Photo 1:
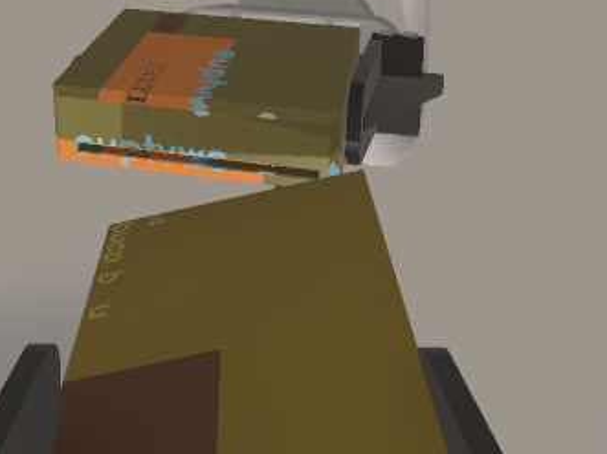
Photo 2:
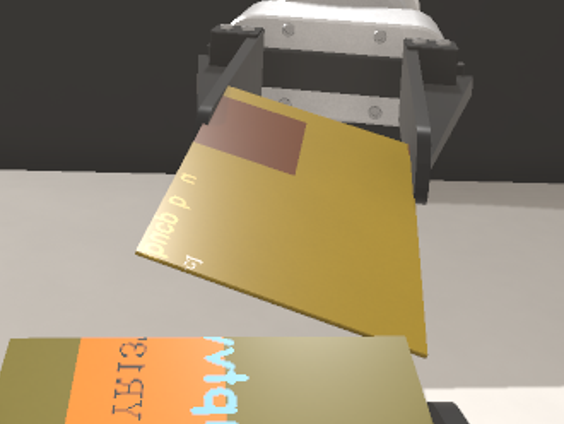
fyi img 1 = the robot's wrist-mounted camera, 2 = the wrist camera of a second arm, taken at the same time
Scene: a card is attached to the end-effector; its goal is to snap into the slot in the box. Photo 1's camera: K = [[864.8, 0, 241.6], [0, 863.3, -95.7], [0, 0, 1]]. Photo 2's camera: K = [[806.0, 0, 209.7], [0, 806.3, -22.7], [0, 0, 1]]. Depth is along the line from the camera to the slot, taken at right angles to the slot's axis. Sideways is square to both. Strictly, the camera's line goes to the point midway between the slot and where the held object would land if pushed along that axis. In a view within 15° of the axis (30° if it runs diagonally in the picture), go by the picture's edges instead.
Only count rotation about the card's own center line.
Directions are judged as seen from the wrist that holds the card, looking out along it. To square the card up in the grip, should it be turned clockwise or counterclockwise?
Clockwise
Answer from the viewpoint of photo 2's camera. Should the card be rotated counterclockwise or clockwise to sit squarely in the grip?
Counterclockwise
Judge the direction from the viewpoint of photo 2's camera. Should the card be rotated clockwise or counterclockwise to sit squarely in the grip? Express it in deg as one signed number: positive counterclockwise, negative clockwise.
14
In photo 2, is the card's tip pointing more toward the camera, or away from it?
Toward
